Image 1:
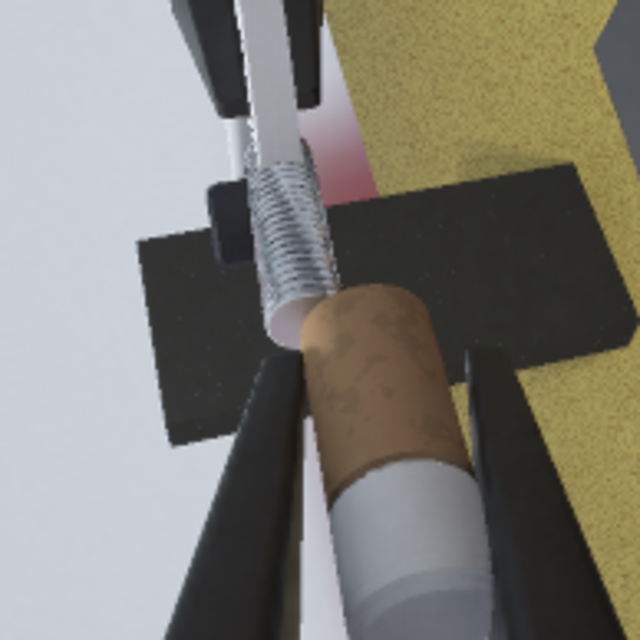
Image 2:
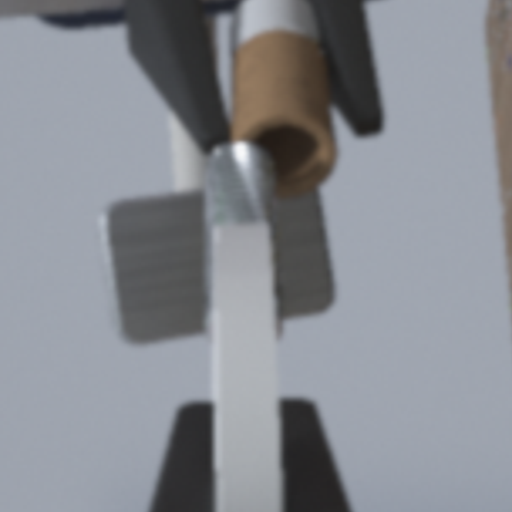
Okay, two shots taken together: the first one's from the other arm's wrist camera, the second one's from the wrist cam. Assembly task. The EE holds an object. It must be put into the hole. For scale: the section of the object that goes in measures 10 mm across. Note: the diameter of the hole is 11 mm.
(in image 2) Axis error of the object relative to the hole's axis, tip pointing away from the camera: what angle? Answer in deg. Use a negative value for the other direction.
0
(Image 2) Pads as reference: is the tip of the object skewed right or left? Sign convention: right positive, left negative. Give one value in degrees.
0
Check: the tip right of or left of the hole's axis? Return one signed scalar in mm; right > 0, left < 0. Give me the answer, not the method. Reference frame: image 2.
-6.8
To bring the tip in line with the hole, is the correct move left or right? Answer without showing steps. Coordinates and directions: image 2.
right
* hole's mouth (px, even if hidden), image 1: (365, 329)
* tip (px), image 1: (306, 323)
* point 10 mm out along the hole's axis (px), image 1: (352, 272)
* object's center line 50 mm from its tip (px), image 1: (267, 91)
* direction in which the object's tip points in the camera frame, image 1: [0.20, 0.62, -0.75]
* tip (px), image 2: (239, 168)
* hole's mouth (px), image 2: (285, 157)
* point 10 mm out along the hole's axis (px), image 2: (288, 199)
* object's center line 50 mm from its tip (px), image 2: (247, 434)
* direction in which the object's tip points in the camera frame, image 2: [-0.05, -0.61, 0.79]
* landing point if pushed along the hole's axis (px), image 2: (239, 158)
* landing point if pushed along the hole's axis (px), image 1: (309, 339)
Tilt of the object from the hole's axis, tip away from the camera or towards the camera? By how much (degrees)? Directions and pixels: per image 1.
0°
